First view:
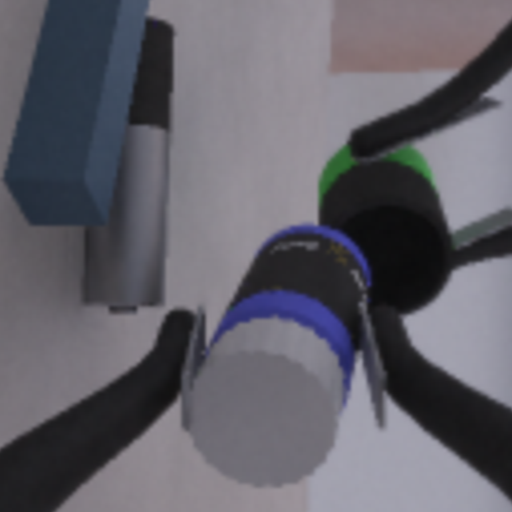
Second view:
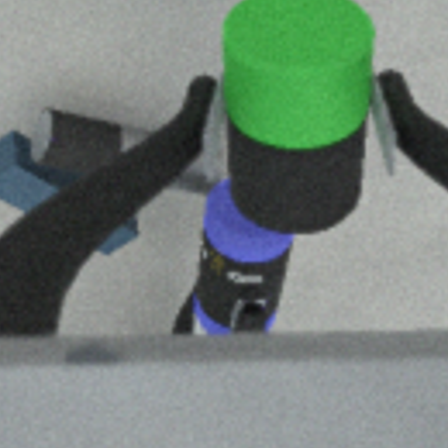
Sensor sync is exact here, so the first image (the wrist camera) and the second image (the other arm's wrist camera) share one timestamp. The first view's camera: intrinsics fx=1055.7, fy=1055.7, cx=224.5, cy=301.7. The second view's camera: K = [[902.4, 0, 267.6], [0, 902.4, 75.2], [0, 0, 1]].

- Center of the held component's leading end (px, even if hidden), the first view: (310,278)
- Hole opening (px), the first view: (386,260)
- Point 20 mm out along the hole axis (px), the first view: (393,302)
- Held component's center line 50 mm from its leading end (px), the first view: (270,392)
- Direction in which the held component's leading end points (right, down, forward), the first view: [0.19, -0.36, 0.91]
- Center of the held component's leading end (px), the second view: (252,205)
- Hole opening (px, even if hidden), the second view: (295,185)
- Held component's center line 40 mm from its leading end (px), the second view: (237,296)
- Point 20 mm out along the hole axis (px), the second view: (294,247)
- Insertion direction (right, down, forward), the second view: [-0.01, -0.78, -0.63]
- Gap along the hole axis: 2.08 cm
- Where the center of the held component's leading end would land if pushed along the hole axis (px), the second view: (251,141)
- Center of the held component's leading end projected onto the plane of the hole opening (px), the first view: (310,235)
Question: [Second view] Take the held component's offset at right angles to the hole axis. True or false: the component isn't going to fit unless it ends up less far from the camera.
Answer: True
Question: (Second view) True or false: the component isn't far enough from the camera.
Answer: False
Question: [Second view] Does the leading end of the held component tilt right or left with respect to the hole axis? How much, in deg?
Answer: Right, 6.9 degrees
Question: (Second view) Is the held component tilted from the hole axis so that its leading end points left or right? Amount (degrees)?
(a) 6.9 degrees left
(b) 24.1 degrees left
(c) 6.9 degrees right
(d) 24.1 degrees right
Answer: c
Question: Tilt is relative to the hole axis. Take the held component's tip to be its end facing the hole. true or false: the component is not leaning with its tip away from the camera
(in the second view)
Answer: true
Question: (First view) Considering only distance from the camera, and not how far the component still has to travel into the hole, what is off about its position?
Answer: It is too close to the camera
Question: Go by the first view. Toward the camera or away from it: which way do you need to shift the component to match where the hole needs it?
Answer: Away
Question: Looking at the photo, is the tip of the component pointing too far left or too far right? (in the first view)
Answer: It's pointing too far right.
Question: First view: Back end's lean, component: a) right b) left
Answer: b
